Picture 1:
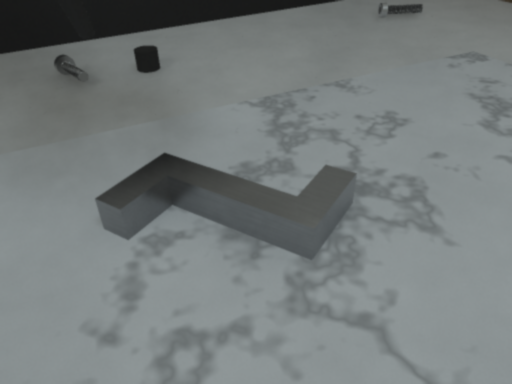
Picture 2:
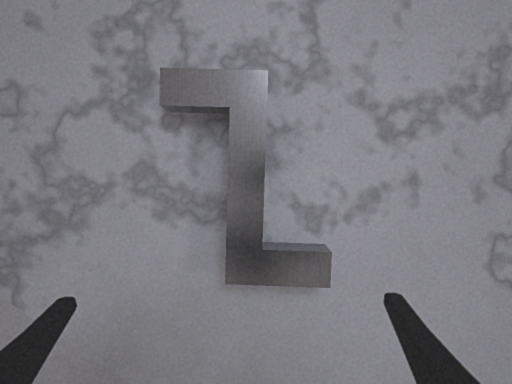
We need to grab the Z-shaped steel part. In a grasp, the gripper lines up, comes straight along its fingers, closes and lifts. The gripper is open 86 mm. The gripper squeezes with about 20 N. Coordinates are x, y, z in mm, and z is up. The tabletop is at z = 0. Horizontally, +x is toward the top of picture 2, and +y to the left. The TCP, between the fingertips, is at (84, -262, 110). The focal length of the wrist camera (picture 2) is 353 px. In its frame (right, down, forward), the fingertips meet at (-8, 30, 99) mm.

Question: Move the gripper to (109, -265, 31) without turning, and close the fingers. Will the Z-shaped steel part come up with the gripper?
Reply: No

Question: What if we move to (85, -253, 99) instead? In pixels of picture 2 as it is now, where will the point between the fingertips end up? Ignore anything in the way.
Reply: (205, 285)

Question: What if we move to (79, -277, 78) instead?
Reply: (276, 283)
